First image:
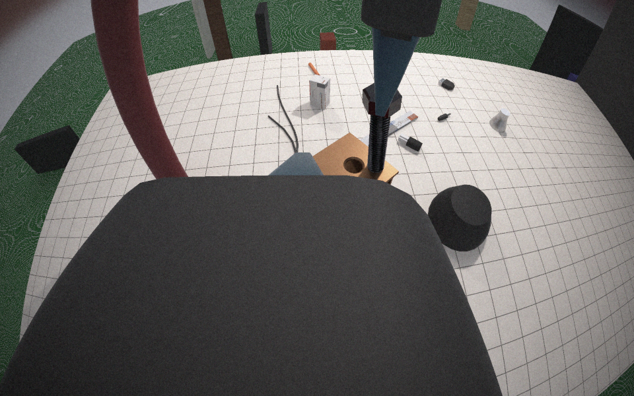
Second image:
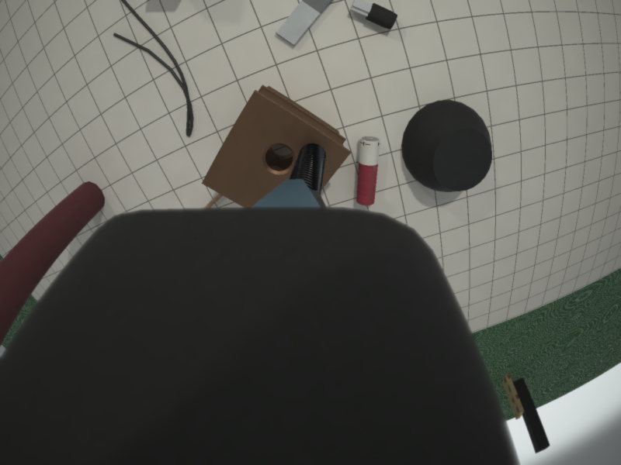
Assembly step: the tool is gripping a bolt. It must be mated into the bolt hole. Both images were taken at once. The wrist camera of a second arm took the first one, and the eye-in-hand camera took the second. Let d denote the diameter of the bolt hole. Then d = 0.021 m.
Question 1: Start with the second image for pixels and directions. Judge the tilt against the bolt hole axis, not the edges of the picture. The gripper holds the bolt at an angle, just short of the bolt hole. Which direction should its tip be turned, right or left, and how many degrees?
Left, 5 degrees

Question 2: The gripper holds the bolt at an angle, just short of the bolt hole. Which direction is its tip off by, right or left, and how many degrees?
Right, 5 degrees

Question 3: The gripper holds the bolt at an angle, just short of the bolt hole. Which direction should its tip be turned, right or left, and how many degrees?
Left, 5 degrees

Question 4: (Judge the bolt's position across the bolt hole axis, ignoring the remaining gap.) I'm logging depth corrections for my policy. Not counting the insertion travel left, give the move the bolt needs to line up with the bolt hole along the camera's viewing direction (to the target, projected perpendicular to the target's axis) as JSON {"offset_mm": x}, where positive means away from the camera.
{"offset_mm": 7}

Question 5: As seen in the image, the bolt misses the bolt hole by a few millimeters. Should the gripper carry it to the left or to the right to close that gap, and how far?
To the left, 24 mm

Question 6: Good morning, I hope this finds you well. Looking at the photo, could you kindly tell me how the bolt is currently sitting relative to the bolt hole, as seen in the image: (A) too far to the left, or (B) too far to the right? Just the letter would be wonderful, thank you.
B
